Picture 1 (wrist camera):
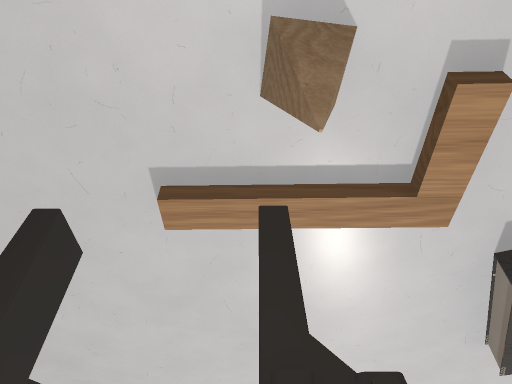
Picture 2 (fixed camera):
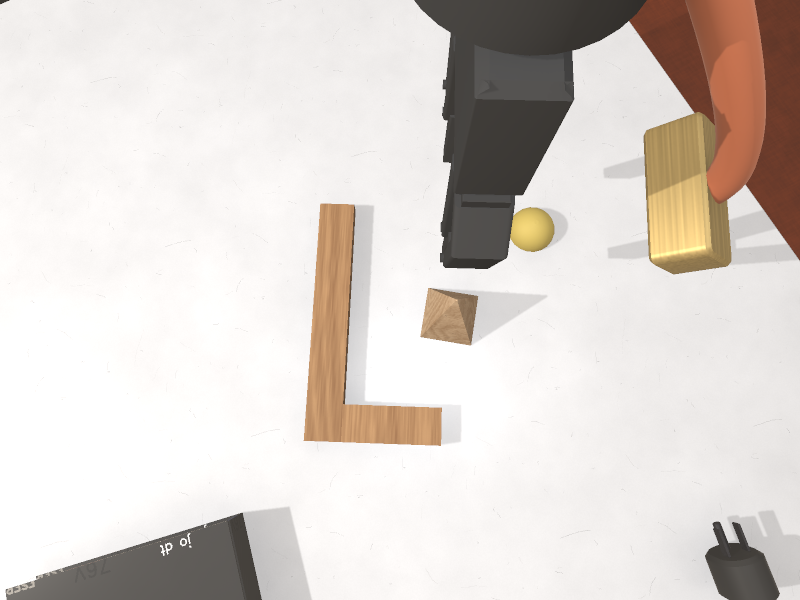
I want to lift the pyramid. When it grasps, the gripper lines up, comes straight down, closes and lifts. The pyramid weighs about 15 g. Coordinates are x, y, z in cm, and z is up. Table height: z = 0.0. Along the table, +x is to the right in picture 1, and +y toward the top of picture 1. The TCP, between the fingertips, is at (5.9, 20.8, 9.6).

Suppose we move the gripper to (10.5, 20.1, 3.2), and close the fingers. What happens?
It's held firmly, and lifts cleanly.

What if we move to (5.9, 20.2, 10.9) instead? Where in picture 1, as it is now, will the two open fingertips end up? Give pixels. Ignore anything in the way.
(62, 285) and (259, 283)

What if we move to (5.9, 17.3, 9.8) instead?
(105, 308) and (258, 307)

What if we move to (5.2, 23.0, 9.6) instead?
(11, 168) and (228, 165)

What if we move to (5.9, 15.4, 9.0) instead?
(125, 314) and (258, 313)
